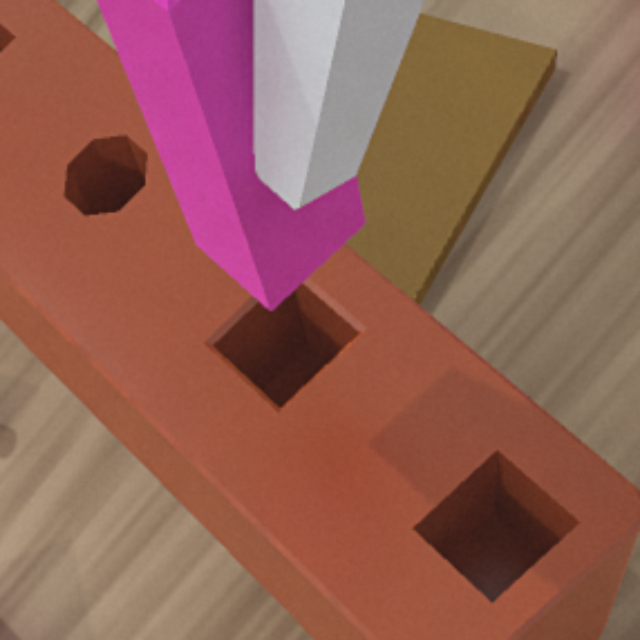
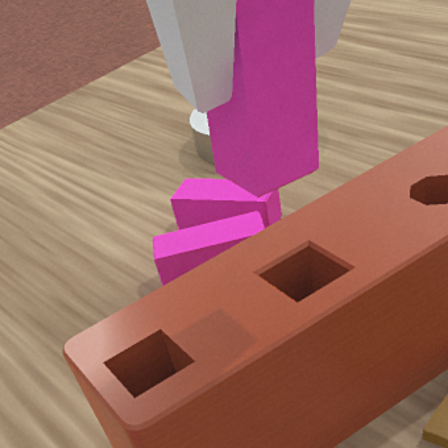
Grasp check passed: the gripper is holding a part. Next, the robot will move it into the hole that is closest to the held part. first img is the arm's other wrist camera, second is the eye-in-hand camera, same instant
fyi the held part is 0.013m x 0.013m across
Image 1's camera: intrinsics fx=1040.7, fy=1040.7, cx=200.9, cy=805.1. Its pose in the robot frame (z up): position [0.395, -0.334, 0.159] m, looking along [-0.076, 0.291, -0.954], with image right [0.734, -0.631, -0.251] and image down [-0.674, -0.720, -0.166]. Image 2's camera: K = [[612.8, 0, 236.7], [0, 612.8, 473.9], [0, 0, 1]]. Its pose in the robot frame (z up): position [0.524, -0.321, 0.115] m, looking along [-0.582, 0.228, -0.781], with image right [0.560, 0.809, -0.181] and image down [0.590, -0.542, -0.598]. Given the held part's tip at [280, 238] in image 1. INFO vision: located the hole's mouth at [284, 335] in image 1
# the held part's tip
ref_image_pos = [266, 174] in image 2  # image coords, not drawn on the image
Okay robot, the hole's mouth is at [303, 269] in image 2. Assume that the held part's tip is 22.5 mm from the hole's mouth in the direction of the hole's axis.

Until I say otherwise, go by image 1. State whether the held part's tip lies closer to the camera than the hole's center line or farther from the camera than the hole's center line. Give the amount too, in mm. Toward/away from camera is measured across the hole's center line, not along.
Closer, 4.7 mm
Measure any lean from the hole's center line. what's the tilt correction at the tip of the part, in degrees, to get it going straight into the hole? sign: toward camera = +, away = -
-3°
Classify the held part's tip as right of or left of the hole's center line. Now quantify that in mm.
Right, 2.5 mm
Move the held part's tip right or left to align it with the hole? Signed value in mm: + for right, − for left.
-2.5
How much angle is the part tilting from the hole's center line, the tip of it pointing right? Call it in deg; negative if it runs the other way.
+1
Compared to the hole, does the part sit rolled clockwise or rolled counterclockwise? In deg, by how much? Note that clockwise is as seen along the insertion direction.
Clockwise, 1°
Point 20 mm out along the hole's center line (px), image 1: [252, 227]
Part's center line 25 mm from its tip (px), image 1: [216, 24]
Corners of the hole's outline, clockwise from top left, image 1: [211, 342], [288, 267], [359, 329], [279, 405]
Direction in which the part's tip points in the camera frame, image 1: [0.29, 0.21, 0.94]
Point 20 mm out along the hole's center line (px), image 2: [292, 174]
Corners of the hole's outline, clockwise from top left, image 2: [257, 272], [308, 242], [350, 267], [297, 299]
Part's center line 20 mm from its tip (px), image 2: [253, 40]
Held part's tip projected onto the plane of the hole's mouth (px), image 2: [282, 282]
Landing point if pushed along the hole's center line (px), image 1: [311, 360]
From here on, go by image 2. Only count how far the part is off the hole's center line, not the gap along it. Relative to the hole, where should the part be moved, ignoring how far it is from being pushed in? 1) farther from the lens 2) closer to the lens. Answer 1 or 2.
1
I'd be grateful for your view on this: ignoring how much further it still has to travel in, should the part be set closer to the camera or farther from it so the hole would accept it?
farther
